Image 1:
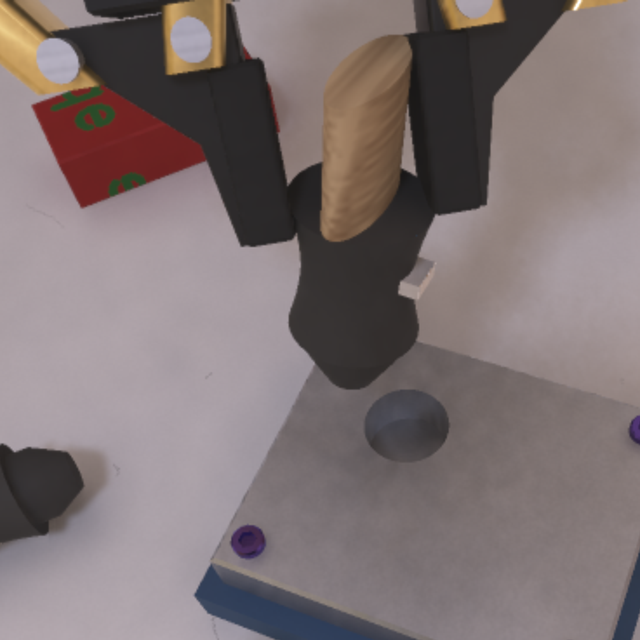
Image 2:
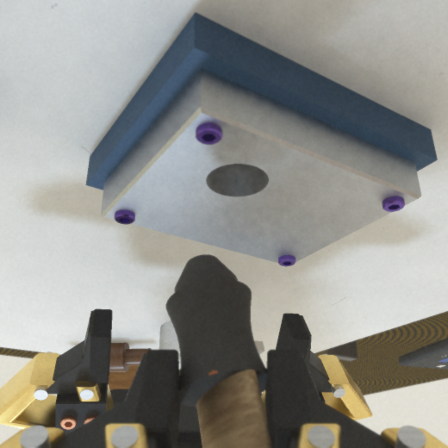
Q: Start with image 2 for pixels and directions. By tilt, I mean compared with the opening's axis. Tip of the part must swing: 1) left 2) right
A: 2
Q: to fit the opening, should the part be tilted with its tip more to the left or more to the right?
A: right
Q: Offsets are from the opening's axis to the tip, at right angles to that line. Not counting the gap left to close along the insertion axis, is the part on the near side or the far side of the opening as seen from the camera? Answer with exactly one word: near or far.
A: far
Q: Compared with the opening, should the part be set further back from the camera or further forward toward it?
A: Further forward
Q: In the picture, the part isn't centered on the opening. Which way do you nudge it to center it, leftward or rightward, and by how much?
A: Rightward, 8.8 mm
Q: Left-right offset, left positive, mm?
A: 8.8 mm
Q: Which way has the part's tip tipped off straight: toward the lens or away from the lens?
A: Away from the lens, by 10°.
